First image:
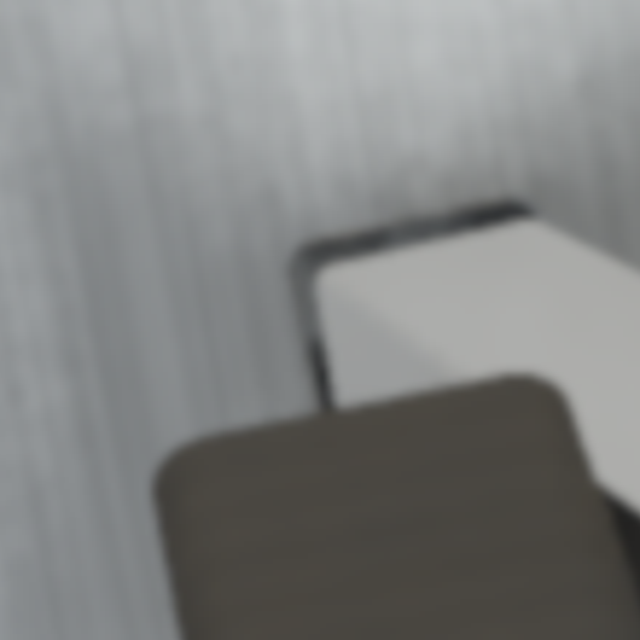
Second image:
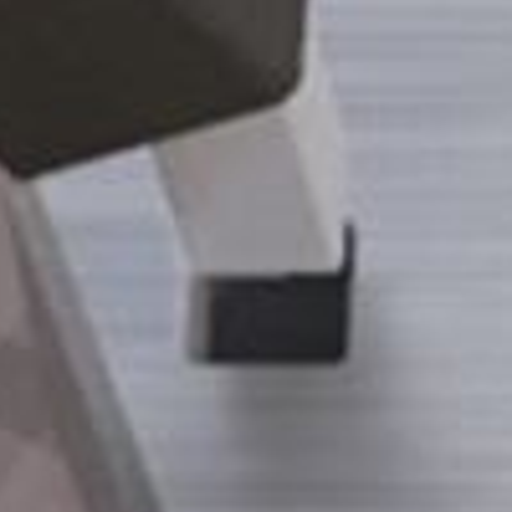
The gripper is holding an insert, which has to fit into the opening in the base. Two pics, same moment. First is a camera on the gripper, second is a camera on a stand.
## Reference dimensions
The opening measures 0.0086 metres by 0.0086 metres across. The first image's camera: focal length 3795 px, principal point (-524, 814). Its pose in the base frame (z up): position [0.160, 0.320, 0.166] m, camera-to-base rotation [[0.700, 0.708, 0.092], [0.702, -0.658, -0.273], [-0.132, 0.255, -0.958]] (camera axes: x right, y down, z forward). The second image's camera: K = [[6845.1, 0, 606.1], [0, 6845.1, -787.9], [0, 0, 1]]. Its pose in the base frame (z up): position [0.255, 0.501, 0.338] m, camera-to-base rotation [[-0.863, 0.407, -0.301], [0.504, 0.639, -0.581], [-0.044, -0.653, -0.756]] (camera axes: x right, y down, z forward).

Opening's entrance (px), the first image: (432, 339)
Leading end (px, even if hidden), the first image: (443, 353)
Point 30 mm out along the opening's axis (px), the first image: (547, 482)
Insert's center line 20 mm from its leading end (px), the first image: (608, 470)
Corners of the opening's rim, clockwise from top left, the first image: (291, 247), (534, 196), (572, 431), (332, 479)
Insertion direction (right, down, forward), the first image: [0.13, -0.26, 0.96]
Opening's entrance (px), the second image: (270, 292)
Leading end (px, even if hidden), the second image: (270, 208)
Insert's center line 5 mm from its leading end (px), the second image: (256, 166)
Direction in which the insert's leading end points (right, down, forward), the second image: [0.10, 0.56, 0.82]
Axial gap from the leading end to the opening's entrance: 7.6 mm
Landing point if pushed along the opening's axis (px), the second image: (282, 286)
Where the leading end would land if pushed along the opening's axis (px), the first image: (419, 324)

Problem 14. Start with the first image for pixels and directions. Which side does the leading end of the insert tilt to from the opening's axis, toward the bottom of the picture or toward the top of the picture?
Up

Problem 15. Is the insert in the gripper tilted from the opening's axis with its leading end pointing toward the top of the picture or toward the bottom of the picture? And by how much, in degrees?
Up, 1.6°

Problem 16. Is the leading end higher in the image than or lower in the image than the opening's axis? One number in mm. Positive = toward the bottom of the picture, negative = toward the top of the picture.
-0.5

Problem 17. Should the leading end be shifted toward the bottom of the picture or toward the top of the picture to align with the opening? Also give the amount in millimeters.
Down, 0.5 mm

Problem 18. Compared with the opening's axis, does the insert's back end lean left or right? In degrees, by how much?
Right, 7.3°

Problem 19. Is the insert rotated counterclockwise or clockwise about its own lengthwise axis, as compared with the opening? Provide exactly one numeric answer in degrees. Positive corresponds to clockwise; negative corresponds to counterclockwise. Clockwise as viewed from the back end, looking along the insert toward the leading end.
-0.3

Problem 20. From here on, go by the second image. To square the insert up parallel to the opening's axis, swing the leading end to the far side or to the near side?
Near side

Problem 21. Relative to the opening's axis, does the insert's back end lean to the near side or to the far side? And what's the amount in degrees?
Near side, 6.0°
